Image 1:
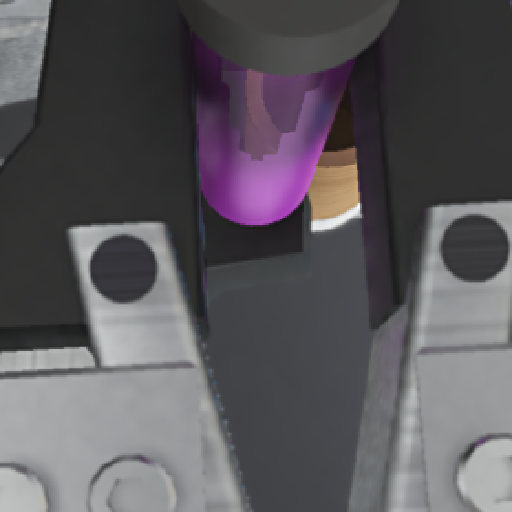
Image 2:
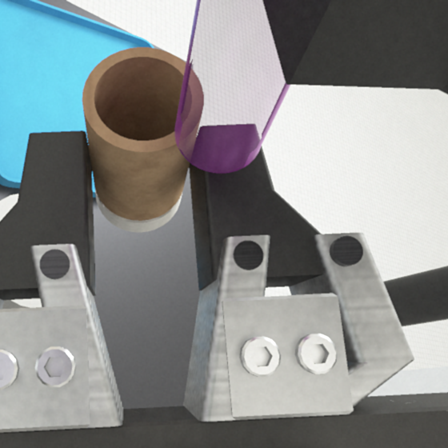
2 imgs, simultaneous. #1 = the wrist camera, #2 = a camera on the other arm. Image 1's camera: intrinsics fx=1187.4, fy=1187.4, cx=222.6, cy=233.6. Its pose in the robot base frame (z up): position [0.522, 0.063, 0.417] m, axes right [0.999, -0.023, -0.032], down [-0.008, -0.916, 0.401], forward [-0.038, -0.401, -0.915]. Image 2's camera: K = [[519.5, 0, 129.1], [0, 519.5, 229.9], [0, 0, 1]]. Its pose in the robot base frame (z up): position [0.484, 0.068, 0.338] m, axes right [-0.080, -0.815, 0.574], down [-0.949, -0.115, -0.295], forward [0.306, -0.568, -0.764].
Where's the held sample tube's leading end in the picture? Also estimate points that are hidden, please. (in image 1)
(253, 171)
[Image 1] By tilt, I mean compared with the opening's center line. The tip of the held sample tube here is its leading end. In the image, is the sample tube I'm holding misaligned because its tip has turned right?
No
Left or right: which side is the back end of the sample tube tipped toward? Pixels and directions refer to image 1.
Right
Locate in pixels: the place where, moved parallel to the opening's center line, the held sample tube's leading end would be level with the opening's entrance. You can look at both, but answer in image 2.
(215, 142)
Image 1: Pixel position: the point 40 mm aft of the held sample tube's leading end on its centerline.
(272, 52)
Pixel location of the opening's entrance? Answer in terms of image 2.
(143, 97)
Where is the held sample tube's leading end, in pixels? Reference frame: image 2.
(216, 137)
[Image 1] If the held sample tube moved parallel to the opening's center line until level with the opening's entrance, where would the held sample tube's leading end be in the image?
(253, 174)
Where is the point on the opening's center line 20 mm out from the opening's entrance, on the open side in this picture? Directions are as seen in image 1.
(342, 24)
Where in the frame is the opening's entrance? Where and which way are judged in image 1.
(328, 87)
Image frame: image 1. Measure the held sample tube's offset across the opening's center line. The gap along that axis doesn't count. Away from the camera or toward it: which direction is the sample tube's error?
Toward the camera.
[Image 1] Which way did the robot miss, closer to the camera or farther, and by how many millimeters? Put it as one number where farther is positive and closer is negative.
-11.5 mm
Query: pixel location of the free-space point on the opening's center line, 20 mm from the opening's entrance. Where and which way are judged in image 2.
(147, 2)
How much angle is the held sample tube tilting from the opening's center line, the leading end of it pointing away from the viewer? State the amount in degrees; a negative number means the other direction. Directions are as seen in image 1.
0
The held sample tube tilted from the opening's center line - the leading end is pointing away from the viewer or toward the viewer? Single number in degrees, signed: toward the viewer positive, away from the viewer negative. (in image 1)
0
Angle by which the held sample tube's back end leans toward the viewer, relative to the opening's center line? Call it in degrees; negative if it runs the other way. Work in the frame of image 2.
-2
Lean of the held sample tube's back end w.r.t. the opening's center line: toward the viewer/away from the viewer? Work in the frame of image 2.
away
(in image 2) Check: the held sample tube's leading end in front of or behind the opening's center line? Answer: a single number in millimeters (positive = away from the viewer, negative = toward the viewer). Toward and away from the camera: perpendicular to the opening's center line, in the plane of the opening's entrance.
-5.7
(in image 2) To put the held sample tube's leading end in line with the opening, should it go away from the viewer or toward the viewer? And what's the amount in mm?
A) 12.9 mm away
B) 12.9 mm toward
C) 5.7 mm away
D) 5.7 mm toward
C
